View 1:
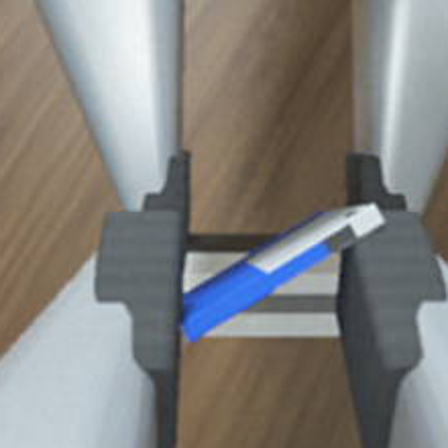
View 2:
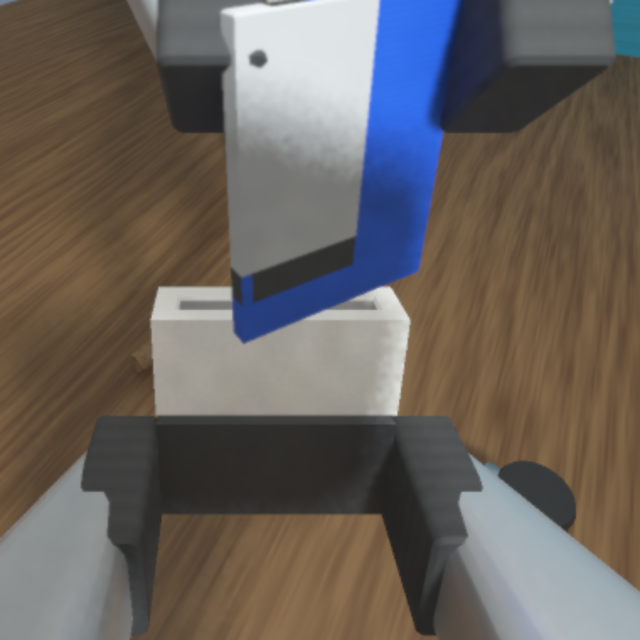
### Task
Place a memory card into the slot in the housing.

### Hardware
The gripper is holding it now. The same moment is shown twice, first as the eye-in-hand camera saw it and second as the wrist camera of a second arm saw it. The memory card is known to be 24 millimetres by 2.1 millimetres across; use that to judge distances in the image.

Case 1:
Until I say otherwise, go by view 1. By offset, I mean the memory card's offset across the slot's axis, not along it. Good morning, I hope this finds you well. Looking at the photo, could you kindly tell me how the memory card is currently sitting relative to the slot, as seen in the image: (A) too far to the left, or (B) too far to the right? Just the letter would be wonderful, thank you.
A
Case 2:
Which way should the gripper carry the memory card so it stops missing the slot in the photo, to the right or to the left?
It should carry it to the right.
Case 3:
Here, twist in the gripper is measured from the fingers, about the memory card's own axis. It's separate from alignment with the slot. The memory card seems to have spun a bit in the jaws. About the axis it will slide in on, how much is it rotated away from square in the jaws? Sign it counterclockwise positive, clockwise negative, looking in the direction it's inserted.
29°
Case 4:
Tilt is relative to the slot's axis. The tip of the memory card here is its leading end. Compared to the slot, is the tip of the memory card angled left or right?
Left.
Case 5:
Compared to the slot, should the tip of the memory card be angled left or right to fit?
Right.
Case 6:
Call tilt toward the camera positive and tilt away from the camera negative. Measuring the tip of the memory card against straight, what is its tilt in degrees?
-10°
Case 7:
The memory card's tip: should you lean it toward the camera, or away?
toward
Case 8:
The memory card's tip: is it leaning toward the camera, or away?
away
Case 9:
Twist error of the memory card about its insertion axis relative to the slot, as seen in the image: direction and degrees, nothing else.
counterclockwise 29°
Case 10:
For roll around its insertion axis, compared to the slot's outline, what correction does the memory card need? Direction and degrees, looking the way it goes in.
Clockwise 29°
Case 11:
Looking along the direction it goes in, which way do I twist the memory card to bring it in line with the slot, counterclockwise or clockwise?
Twist it 29° clockwise.
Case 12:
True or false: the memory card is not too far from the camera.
True
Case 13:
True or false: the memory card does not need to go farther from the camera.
False
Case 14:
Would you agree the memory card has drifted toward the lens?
Yes
